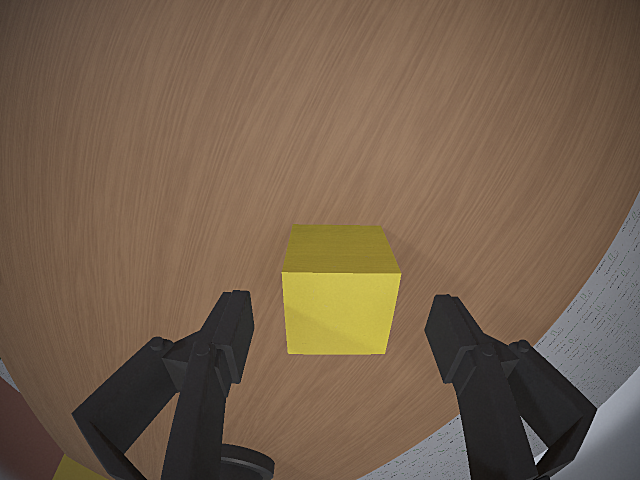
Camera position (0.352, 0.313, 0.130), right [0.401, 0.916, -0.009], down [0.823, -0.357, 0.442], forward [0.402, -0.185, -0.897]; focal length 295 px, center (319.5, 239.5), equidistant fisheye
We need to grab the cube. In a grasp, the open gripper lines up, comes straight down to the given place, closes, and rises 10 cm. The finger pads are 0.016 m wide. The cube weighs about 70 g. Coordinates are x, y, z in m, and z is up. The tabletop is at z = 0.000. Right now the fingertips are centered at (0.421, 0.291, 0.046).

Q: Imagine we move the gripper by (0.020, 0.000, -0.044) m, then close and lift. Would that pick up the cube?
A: Yes
